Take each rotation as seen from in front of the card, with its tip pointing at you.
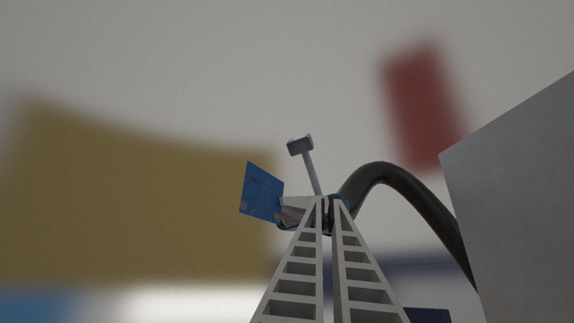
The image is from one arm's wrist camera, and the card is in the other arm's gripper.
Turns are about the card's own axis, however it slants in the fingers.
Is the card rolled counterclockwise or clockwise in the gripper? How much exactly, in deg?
18° clockwise
